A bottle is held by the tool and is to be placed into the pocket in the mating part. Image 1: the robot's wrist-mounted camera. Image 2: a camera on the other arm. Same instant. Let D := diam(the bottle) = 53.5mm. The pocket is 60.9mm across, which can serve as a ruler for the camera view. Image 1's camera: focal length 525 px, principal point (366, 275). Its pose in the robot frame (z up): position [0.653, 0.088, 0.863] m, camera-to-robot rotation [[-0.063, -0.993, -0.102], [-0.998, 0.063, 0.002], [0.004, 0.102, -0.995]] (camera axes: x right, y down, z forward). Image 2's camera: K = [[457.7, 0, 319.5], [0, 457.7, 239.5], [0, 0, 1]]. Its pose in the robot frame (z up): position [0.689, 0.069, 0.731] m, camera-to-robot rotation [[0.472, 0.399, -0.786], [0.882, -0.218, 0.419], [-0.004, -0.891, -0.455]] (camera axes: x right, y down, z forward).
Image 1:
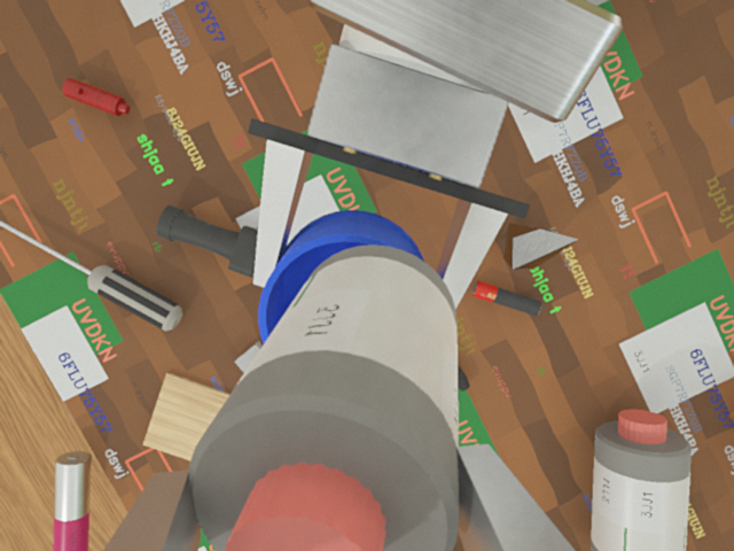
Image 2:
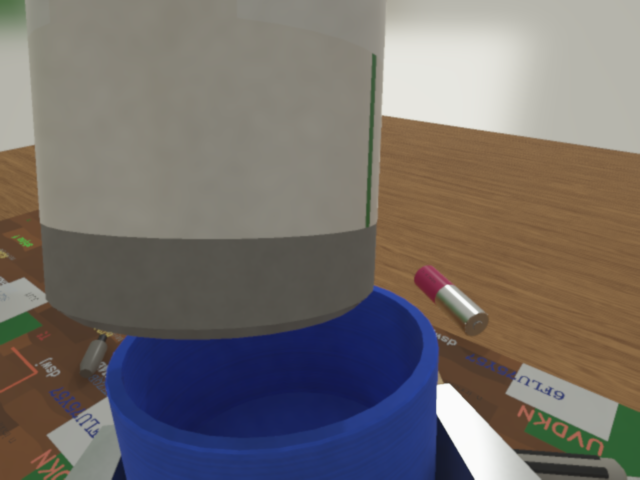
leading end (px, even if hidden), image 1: (377, 317)
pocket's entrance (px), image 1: (346, 321)
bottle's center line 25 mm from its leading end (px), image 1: (365, 355)
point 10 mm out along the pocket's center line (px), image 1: (345, 331)
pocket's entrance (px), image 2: (275, 334)
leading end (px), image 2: (221, 288)
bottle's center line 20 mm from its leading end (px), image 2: (220, 174)
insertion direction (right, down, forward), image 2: [0.05, 0.95, 0.30]
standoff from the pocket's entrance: 16.0 mm
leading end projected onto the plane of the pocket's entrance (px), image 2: (231, 366)
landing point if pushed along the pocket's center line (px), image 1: (377, 302)
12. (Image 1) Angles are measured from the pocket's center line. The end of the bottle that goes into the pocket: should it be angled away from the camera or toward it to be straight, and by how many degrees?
Away from the camera, 7°
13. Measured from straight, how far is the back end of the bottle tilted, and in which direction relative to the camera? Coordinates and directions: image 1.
7°, away from the camera
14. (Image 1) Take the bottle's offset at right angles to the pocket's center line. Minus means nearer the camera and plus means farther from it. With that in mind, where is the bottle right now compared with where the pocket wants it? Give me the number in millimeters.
-8.2 mm
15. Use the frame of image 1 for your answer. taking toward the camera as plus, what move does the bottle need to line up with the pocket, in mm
-8.2 mm
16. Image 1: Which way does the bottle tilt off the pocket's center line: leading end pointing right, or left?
right
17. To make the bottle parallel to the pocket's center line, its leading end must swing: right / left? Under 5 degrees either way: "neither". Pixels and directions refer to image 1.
left
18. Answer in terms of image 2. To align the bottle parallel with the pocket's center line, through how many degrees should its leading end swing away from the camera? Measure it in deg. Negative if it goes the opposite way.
+8
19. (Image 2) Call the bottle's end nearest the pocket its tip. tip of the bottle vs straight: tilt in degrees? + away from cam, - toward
-8°
